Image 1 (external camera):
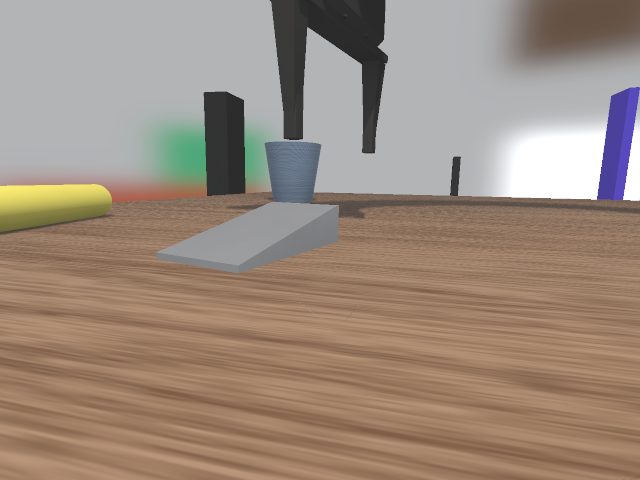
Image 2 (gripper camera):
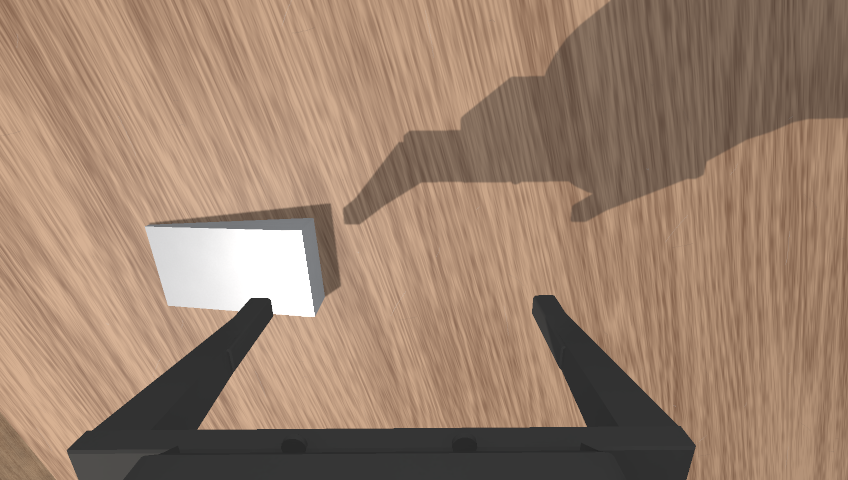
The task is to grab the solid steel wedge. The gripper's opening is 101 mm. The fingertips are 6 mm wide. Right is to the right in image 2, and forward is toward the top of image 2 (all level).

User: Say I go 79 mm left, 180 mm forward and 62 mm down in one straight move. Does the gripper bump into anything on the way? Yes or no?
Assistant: Yes
